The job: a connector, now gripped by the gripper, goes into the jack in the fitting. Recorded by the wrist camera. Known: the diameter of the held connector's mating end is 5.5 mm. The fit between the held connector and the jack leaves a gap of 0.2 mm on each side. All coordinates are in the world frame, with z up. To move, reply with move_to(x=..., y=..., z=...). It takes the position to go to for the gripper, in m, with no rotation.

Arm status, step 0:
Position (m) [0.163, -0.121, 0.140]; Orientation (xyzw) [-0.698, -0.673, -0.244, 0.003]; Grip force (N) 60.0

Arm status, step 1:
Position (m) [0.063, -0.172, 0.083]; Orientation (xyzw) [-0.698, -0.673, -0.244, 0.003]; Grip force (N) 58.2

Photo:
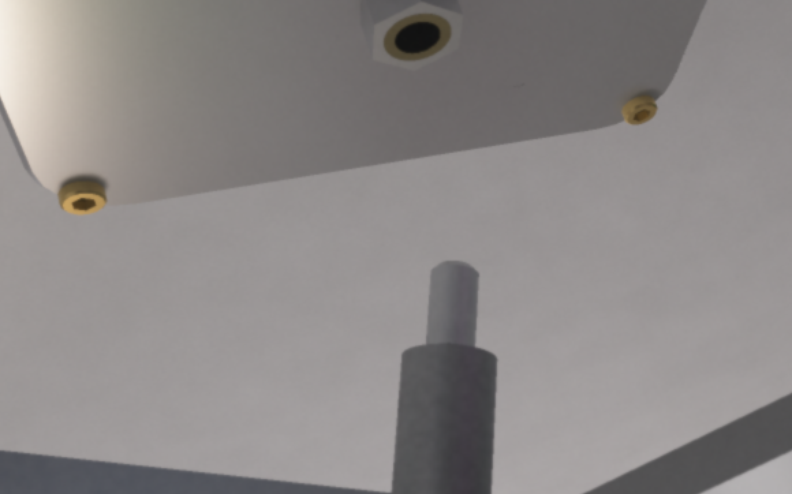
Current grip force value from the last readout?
58.2 N

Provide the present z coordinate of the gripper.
0.083 m

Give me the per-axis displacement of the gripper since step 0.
[-0.100, -0.051, -0.057]

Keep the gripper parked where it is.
move_to(x=0.063, y=-0.172, z=0.083)

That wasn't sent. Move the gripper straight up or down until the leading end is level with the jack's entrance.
move_to(x=0.063, y=-0.172, z=0.052)
